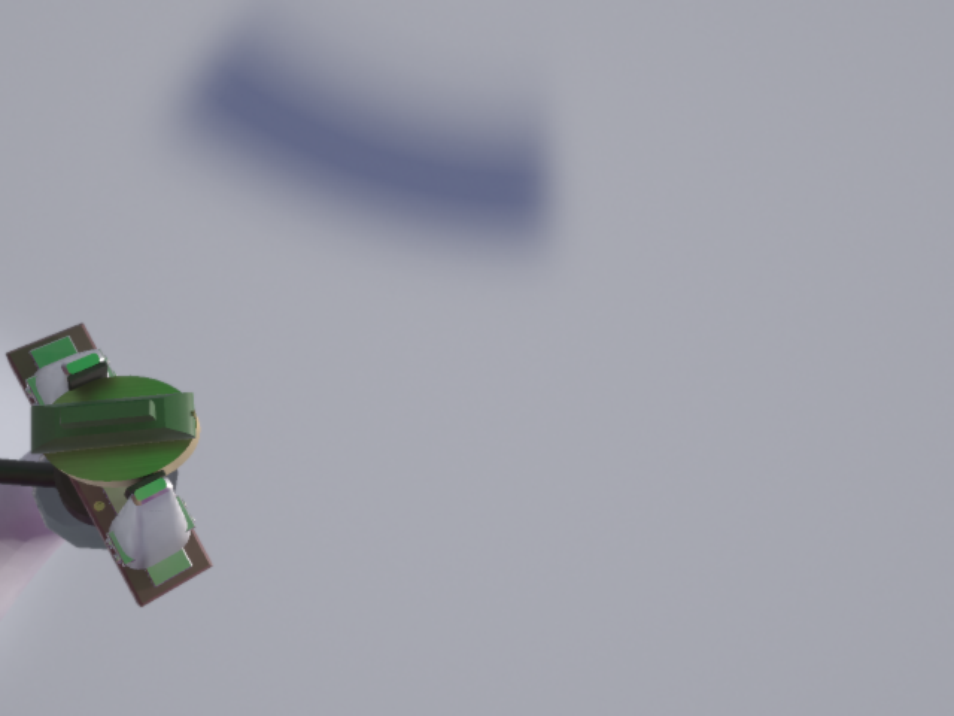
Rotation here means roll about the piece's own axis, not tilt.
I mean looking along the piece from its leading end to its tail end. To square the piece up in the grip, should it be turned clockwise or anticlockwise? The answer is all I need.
anticlockwise
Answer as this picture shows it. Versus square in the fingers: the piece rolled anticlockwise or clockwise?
clockwise
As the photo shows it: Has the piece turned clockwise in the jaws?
yes
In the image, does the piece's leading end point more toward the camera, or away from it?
toward
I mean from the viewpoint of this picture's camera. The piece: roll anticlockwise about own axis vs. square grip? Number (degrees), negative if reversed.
-23
